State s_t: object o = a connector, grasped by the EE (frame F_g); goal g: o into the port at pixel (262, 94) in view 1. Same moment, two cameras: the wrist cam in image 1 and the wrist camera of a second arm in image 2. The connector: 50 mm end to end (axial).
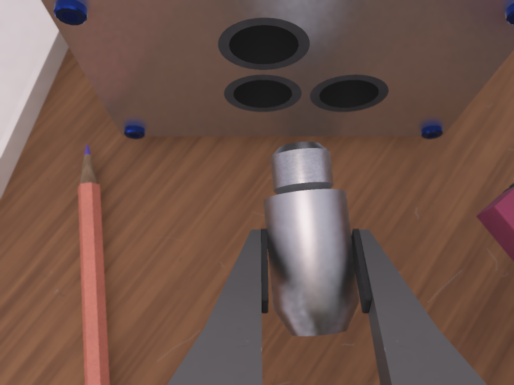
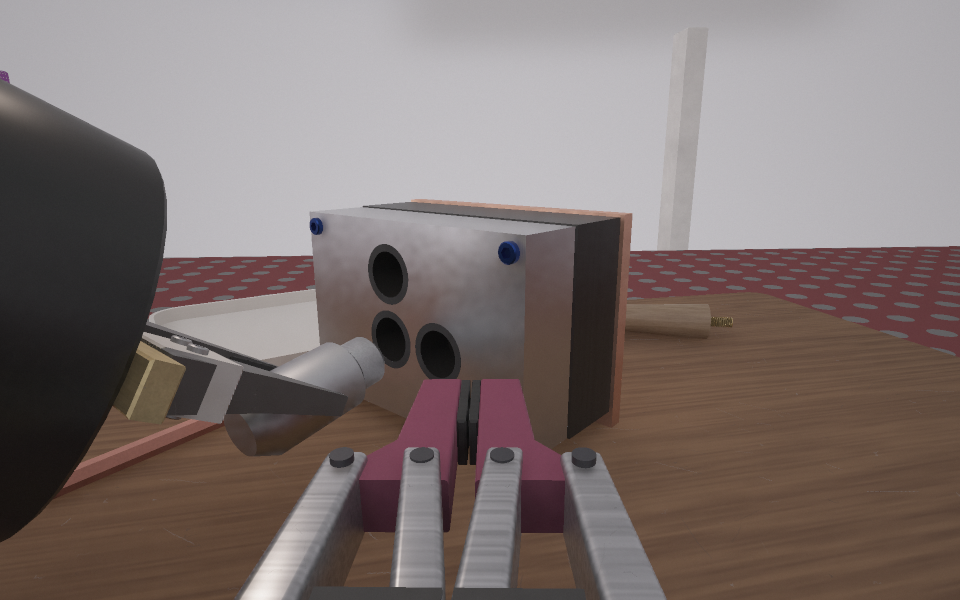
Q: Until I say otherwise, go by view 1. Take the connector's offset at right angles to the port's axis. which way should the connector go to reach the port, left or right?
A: left

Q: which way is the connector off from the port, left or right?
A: right

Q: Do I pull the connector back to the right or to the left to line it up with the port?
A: left

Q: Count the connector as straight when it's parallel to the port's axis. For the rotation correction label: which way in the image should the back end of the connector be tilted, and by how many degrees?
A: Left, 5°

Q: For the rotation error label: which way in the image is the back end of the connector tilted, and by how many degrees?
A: Right, 5°

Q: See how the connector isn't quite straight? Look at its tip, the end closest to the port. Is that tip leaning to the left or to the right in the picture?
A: Left

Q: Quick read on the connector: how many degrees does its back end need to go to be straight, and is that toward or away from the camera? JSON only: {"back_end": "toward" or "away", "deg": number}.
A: {"back_end": "toward", "deg": 8}
